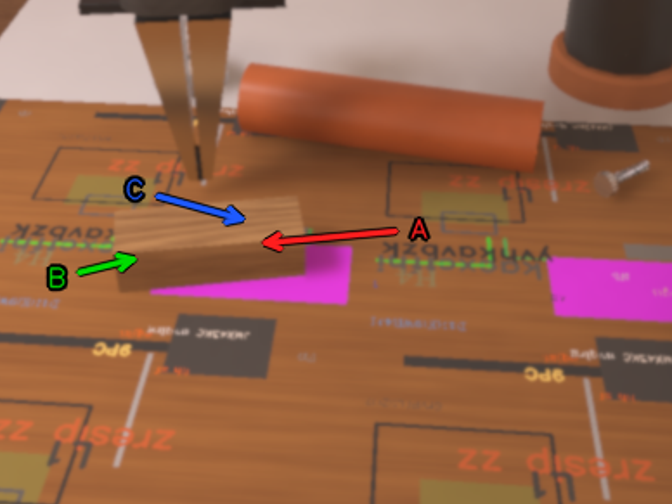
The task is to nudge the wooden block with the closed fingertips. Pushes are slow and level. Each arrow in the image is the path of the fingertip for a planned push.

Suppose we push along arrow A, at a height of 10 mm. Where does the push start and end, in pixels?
From (395, 231) to (265, 242)

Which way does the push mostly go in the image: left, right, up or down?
left

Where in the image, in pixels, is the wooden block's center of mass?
(210, 243)

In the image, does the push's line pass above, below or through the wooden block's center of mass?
Through it

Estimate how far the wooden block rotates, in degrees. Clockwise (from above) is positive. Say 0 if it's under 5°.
0
